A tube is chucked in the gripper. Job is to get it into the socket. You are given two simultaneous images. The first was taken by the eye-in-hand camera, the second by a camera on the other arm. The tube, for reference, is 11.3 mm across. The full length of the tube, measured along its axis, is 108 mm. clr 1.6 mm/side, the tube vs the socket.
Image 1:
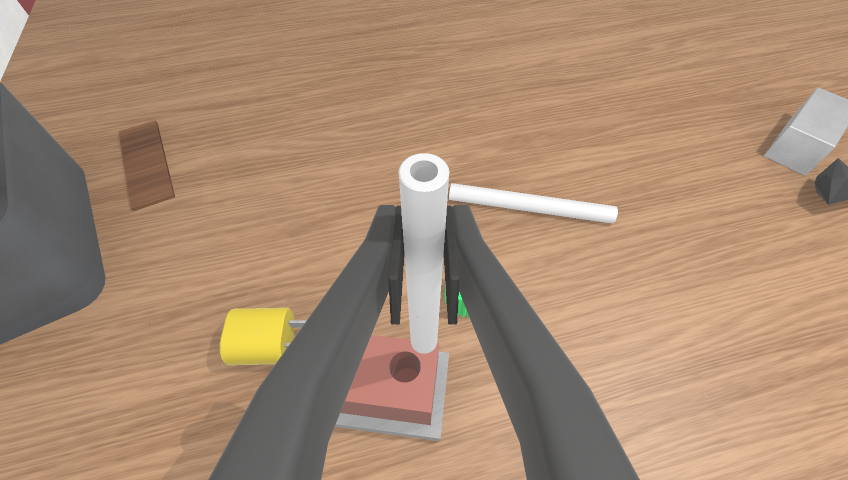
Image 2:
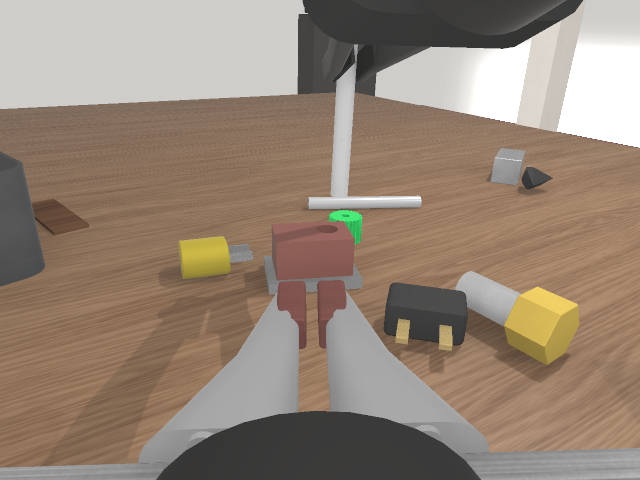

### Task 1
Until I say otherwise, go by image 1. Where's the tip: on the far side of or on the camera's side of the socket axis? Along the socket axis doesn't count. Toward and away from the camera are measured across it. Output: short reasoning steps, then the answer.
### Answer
Image 1: tip at (424,340), socket at (405,366)
Image 2: tip at (339,195), socket at (327,229)
Let g be the gap along the axis, d the offset away from image 1's camera, and s the offset to the right in image 1
s ≈ 9.3 mm
In image 1 it looks 9.4 mm out along the axis: 0.31 g + 0.95 d - 0.07 s = 9.4
In image 2 it looks 22.9 mm out along the axis: 0.93 g + 0.34 d + 0.16 s = 22.9
Solving: g = 21.8 mm, d = 3.5 mm
Answer: far side

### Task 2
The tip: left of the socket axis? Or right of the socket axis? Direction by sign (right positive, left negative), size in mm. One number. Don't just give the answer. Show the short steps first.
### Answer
Tip at (424,340), socket at (405,366)
Gap along the axis ≈ 21.9 mm
Pushed straight in, it lands at (424,357)
Its miss has a component of 19.9 px right
Scale that way ≈ 2.14 px/mm
Offset = 19.9 / 2.14 = 9.3 mm
Answer: 9.3

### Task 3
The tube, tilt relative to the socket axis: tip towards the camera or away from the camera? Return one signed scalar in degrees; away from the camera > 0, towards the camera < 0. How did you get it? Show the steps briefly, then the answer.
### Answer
If it were straight, the tube would be seen about 21° from end-on
It's seen about 20° from end-on
Its rear end leans 21 - 20 = 1° towards the camera, so its tip points away from the camera
Answer: 1
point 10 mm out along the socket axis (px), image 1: (404,359)
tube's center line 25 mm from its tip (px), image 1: (424,317)
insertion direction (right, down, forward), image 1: [0.01, 0.56, 0.83]
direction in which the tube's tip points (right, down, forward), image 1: [0.00, 0.54, 0.84]
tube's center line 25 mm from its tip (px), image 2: (341,158)
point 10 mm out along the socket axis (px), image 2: (327,215)
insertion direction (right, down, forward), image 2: [-0.03, 0.92, 0.40]
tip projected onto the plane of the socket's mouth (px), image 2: (337,225)
